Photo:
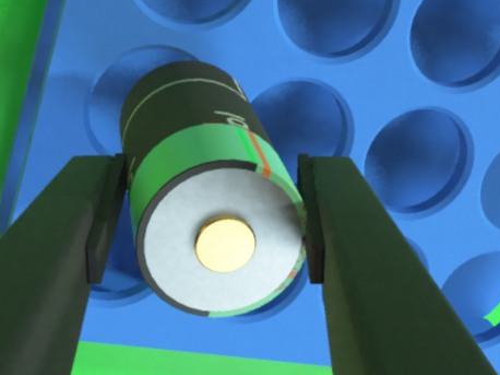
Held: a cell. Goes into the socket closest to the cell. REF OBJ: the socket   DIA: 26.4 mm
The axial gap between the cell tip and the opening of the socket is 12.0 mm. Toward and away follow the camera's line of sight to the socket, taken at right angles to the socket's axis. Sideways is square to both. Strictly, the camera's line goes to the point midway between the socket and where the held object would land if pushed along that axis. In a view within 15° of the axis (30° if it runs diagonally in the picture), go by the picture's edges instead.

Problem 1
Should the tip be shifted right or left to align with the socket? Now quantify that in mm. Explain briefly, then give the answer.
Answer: Tip at (185, 123), socket at (153, 111)
Gap along the axis ≈ 12.0 mm
Pushed straight in, it lands at (174, 103)
Its miss has a component of 21.8 px right
Scale that way ≈ 4.82 px/mm
Offset = 21.8 / 4.82 = 4.5 mm
Final answer: 4.5 mm left
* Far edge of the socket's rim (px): (182, 161)
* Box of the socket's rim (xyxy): [89, 50, 214, 170]
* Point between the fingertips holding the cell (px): (212, 169)
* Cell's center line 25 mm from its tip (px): (202, 173)
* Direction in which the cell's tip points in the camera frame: [-0.19, -0.34, 0.92]
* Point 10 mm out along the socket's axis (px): (162, 128)
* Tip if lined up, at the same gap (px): (164, 131)
